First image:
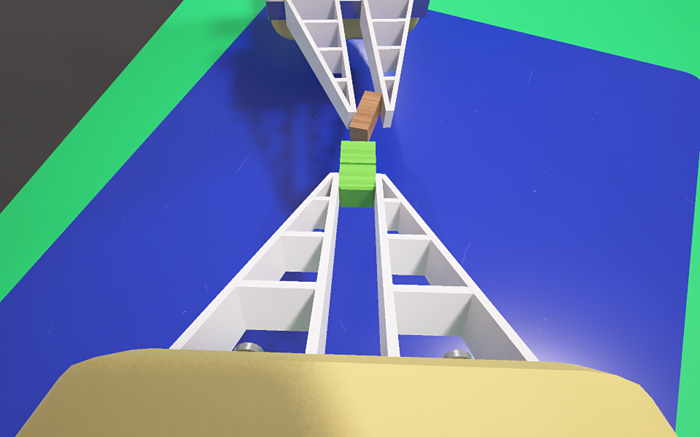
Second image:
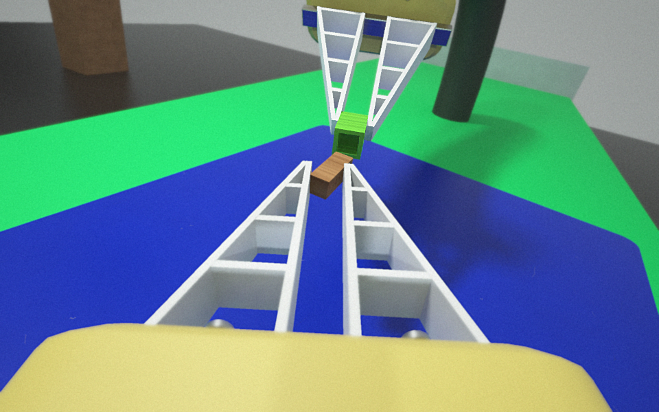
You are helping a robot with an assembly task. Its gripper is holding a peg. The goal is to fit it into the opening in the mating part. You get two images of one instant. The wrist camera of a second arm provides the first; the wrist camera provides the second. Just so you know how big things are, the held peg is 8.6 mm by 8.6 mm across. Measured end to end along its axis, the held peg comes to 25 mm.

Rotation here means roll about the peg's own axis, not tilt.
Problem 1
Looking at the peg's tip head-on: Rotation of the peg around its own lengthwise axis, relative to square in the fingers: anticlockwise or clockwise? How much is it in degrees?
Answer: 7° anticlockwise
